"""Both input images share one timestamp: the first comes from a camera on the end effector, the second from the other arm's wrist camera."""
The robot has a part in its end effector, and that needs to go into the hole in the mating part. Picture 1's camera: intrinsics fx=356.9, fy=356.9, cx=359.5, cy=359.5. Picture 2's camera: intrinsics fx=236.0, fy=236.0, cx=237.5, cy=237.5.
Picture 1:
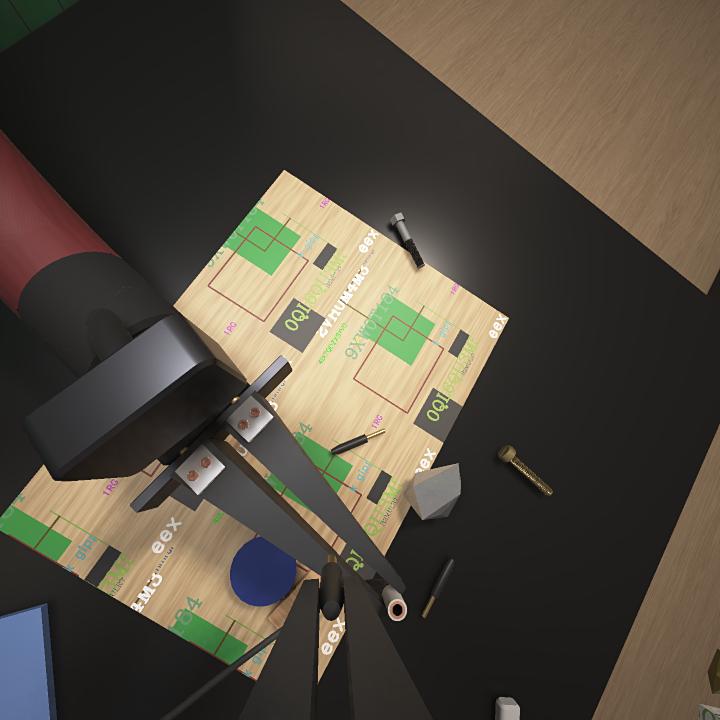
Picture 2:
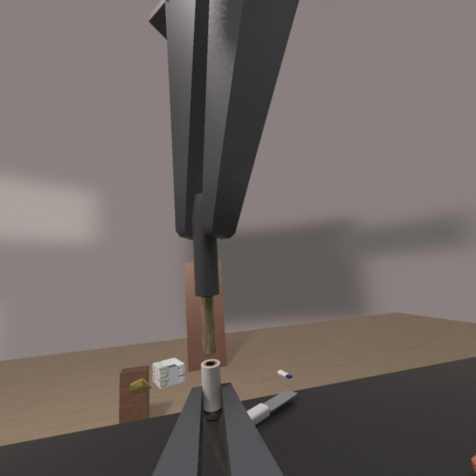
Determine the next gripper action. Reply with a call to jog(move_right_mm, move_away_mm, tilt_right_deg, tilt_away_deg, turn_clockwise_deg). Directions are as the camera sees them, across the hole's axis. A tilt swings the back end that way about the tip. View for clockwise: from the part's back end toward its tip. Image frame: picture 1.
jog(21.7, 34.5, 0, 0, 0)
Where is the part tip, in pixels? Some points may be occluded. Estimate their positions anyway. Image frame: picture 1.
(331, 559)
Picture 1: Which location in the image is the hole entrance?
(397, 609)
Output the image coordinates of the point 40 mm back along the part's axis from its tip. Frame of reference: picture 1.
(331, 597)
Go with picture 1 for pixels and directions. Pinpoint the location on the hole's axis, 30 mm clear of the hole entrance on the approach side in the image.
(411, 643)
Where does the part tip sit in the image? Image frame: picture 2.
(209, 353)
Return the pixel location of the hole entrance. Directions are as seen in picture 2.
(210, 363)
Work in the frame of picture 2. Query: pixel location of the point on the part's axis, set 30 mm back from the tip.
(205, 256)
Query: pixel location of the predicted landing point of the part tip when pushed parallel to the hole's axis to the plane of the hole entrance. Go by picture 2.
(213, 424)
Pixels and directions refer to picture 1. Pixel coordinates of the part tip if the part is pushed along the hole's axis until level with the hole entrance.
(331, 546)
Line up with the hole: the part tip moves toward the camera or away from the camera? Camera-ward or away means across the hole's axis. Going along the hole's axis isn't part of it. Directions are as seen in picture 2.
away
